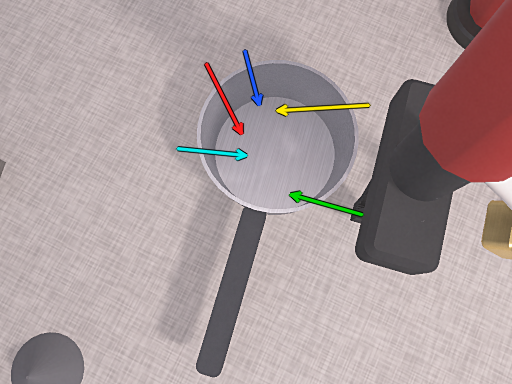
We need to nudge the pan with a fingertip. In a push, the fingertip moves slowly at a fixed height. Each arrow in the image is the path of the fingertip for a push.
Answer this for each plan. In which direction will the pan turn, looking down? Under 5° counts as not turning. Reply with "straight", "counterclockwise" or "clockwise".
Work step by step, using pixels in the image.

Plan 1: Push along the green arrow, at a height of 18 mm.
Center of mass: [273, 155]
Path: [361, 214] to [291, 194]
Looking along the push, its line passes 33 mm left of the center of mass.
Pushing on the left turns it clockwise.
Answer: clockwise
